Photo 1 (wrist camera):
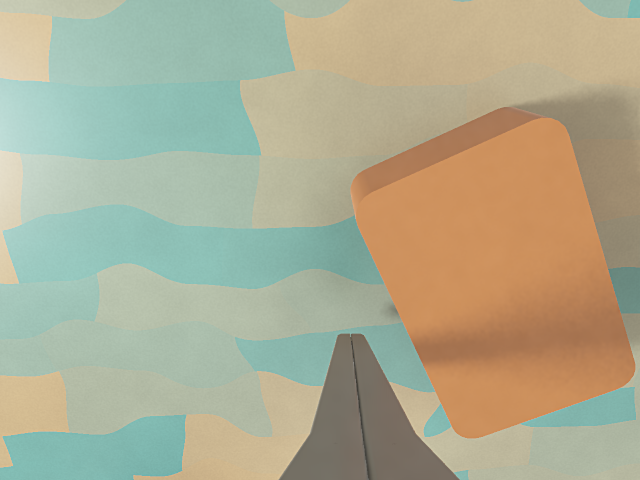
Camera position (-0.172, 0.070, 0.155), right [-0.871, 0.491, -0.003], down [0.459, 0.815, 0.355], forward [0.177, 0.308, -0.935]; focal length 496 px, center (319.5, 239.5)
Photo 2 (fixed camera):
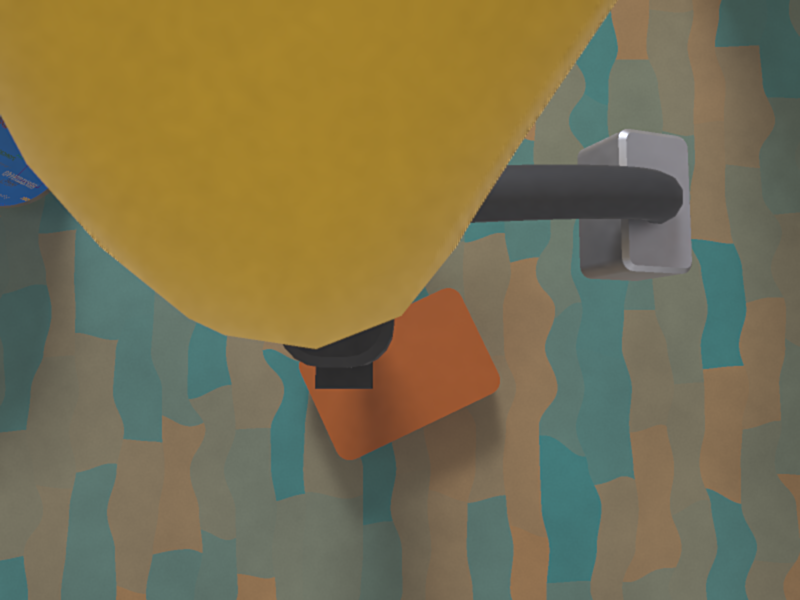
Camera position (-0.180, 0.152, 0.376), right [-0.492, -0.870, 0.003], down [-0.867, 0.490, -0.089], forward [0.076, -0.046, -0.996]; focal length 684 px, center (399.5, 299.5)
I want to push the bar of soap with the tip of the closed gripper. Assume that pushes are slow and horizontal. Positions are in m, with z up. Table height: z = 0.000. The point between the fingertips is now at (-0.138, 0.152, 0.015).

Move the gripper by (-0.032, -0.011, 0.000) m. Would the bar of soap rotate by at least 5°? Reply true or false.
true
